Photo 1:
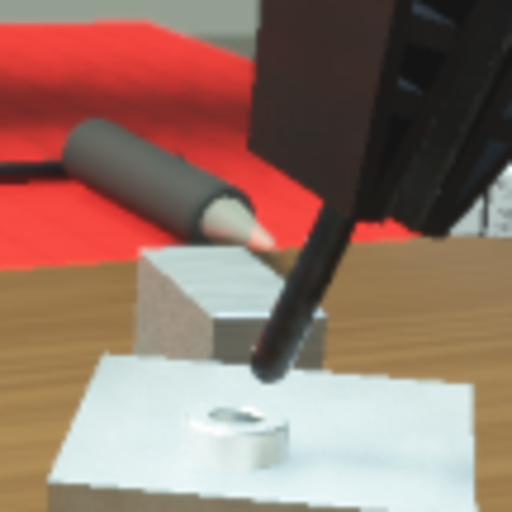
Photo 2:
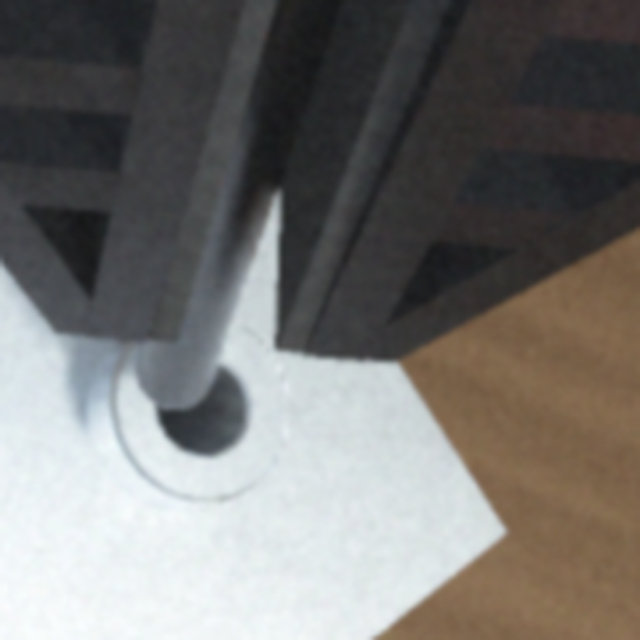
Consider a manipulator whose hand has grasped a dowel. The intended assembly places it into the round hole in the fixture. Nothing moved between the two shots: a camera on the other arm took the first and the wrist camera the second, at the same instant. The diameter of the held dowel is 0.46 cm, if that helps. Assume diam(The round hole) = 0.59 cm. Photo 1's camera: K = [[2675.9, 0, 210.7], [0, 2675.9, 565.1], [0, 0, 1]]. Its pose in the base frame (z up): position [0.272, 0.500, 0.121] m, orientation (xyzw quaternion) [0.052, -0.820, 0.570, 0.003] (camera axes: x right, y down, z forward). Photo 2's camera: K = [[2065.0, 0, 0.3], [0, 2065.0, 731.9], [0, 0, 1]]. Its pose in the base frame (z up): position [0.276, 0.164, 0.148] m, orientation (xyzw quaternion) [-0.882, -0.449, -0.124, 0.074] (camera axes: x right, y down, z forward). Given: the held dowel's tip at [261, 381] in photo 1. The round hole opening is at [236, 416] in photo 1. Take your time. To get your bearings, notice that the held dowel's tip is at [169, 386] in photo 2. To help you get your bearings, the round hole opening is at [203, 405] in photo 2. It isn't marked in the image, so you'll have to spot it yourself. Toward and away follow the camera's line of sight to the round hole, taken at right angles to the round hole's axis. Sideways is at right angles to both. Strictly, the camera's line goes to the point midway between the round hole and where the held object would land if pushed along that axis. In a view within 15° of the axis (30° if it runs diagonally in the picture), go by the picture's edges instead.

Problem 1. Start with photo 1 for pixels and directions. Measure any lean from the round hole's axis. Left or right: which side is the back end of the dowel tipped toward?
Right
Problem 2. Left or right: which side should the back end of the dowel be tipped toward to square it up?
Left
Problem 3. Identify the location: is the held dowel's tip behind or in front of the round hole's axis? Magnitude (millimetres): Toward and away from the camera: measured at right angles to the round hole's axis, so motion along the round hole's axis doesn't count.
behind, 2 mm
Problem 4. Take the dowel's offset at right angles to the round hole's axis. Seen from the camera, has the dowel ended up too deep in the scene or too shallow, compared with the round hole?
Too deep
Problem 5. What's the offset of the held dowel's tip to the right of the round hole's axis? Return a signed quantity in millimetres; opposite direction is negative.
2
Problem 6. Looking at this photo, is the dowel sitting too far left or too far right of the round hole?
It's sitting too far right.
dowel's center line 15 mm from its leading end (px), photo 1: [317, 262]
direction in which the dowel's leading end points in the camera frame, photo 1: [-0.41, 0.85, 0.32]
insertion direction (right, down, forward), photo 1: [-0.06, 0.93, 0.35]
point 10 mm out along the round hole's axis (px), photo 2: [270, 375]
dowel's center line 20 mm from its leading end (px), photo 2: [223, 207]
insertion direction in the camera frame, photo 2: [-0.28, 0.02, 0.96]
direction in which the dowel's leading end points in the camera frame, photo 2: [-0.05, 0.28, 0.96]
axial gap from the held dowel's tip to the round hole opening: 3 mm
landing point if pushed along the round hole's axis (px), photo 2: [149, 396]
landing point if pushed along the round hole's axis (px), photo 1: [259, 411]
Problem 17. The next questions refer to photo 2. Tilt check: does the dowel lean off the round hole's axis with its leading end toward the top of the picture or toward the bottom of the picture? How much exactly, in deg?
down, 20 deg
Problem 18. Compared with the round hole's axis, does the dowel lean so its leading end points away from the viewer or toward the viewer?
away
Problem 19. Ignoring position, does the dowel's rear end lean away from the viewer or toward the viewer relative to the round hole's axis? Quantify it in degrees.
toward, 5 deg
